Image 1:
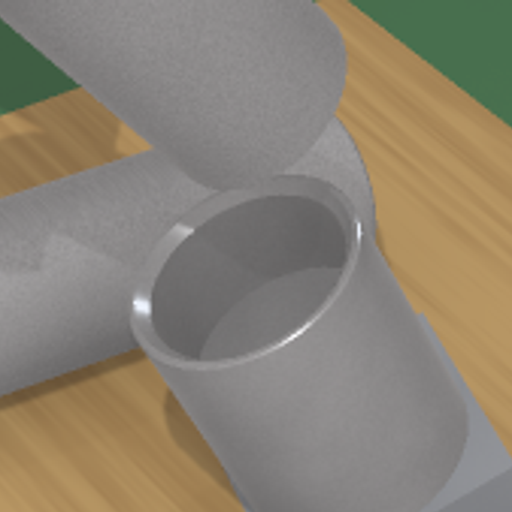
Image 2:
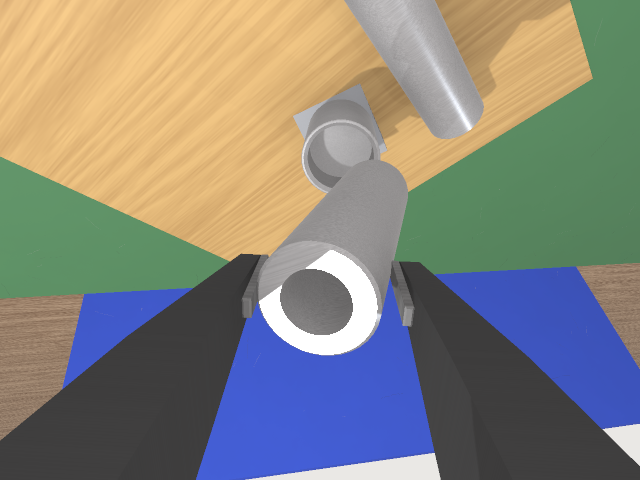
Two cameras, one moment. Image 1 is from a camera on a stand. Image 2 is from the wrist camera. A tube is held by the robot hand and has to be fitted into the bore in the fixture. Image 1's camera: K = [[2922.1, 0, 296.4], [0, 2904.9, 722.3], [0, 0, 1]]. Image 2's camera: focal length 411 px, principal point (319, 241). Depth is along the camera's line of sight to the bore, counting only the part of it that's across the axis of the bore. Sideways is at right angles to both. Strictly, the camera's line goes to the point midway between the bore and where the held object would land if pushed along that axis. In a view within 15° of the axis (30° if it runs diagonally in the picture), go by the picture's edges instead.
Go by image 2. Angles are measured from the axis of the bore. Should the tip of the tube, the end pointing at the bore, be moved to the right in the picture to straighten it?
No
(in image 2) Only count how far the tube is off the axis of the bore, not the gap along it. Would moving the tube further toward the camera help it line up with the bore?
Yes
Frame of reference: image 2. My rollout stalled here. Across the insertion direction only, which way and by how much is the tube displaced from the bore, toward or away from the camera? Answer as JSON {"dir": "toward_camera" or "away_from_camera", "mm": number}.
{"dir": "away_from_camera", "mm": 12.5}
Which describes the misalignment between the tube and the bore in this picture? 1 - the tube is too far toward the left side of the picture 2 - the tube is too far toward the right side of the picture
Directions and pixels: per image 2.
2
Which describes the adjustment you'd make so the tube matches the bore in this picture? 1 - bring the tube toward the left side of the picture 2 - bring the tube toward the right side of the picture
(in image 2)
1
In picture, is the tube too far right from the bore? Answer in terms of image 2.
Yes
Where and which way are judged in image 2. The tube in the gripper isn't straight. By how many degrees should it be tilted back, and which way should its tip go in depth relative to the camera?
9.6°, tip toward the camera
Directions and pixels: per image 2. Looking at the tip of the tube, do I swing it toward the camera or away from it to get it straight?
Toward
